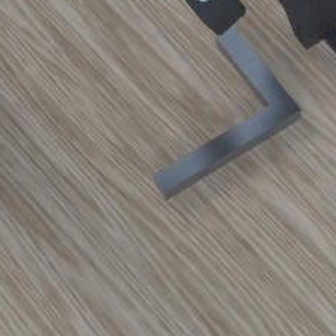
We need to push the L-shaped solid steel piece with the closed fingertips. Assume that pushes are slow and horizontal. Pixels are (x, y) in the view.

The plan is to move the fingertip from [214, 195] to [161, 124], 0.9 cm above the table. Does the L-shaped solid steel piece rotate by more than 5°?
Yes
